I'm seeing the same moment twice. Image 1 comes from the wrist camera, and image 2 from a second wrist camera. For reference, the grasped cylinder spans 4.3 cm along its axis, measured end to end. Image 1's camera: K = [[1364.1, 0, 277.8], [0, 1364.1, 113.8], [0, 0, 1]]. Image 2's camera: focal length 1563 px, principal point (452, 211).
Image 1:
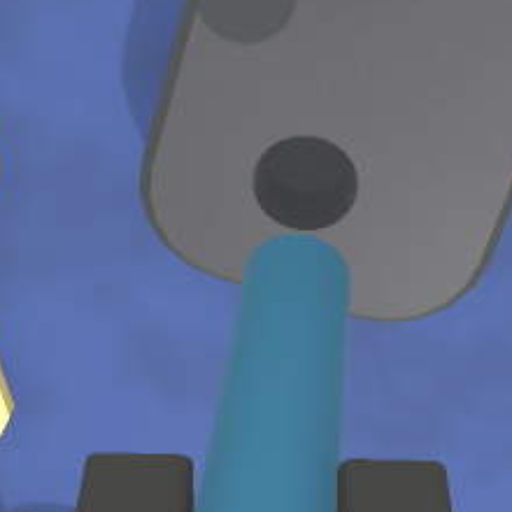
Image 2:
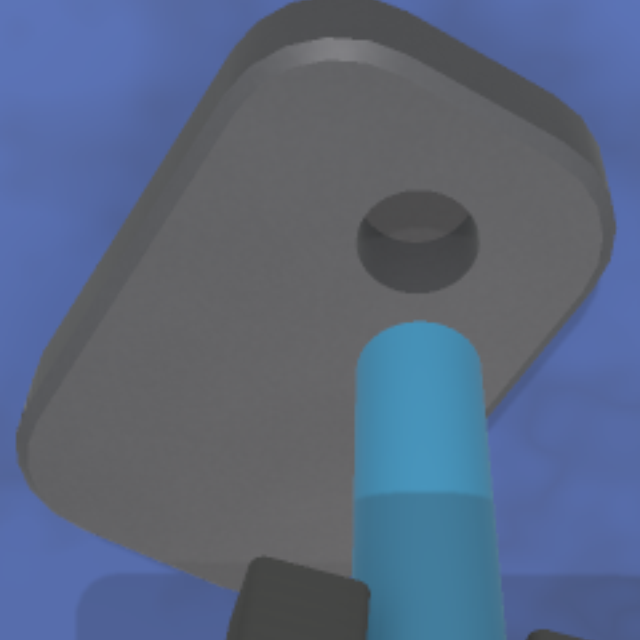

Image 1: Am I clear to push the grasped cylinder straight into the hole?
Yes. It's lined up and straight, so push it straight in.
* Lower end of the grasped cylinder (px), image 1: (296, 281)
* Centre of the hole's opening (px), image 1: (305, 183)
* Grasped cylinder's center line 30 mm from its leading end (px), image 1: (270, 479)
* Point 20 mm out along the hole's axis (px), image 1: (293, 275)
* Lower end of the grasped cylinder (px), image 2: (418, 372)
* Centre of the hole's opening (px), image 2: (418, 242)
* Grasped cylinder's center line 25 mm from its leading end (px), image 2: (426, 588)
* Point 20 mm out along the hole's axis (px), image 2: (422, 370)
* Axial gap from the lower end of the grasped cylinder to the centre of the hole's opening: 20.7 mm
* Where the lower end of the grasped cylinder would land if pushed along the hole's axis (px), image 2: (414, 240)
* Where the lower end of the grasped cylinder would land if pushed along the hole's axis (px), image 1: (308, 185)
